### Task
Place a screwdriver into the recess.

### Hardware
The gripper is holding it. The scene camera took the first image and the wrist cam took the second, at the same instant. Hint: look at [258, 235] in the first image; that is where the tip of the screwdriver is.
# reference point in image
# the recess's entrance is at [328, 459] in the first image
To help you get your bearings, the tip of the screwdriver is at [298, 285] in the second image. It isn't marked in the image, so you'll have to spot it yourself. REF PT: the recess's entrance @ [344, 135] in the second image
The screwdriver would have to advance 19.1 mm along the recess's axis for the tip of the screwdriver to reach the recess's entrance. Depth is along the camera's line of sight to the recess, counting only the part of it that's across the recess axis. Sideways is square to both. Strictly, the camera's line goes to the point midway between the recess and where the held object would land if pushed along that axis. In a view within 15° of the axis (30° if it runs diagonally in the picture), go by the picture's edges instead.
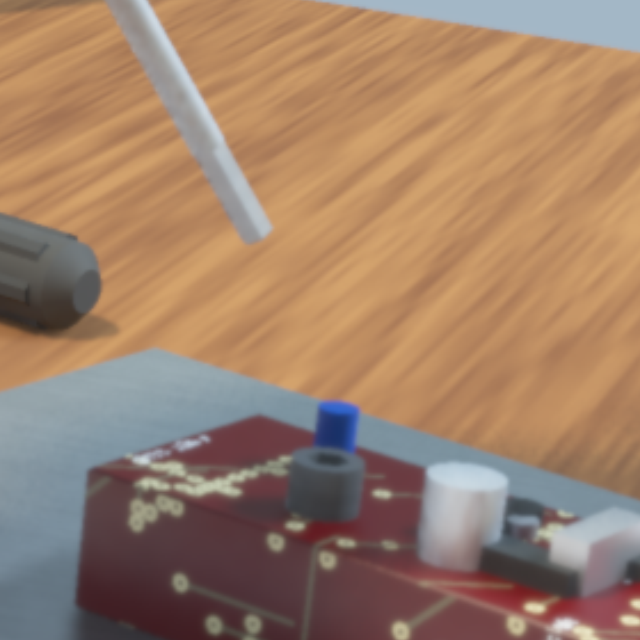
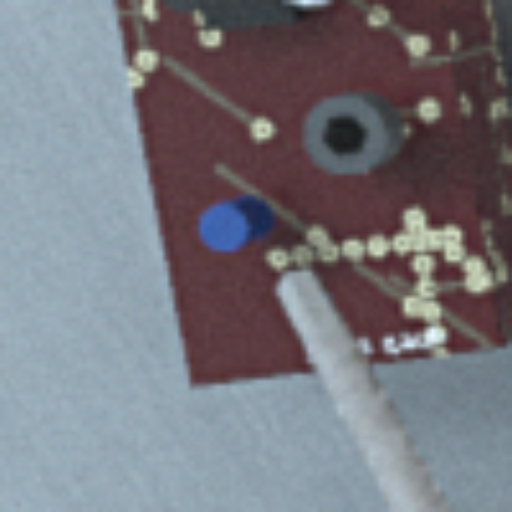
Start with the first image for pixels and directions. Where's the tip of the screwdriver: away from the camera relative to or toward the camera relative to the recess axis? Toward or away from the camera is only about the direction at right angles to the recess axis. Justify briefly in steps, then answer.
The first image: leading end at [258, 235], recess at [328, 459]
The second image: leading end at [298, 285], recess at [344, 135]
Let g be the gap along the axis, d the offset away from the first image's camera, and s the offset to the right in the first image
s ≈ -8.7 mm
In the first image it looks 19.4 mm out along the axis: 0.95 g + 0.31 d = 19.4
In the second image it looks 7.2 mm out along the axis: 0.34 g + 0.88 d + 0.34 s = 7.2
Solving: g = 19.1 mm, d = 4.2 mm
=> Away
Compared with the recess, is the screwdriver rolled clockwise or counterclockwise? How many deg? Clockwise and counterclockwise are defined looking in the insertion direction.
Can't tell exactly from this view: probably between 25° clockwise and 5° counterclockwise. A closer look or another angle would help.
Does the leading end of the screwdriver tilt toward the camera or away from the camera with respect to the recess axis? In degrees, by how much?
Away, 13°
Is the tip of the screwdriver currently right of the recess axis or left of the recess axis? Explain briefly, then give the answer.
Leading end at [258, 235], recess at [328, 459]
Gap along the axis ≈ 19.1 mm
Pushed straight in, it lands at [235, 434]
Its miss has a component of 94.9 px left
Scale that way ≈ 10.88 px/mm
Offset = 94.9 / 10.88 = 8.7 mm
=> Left
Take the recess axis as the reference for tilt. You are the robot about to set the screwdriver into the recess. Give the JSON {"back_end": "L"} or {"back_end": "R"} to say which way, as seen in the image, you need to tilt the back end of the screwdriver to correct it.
{"back_end": "R"}
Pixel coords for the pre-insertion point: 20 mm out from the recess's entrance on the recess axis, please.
[354, 248]
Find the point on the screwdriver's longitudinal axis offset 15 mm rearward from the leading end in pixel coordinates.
[182, 100]
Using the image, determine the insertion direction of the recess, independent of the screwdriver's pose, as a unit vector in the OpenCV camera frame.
[-0.09, 0.94, 0.34]
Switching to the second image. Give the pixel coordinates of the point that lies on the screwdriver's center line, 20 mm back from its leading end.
[365, 406]
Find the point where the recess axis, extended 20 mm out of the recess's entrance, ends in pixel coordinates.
[254, 166]
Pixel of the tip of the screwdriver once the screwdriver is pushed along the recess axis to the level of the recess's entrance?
[380, 244]
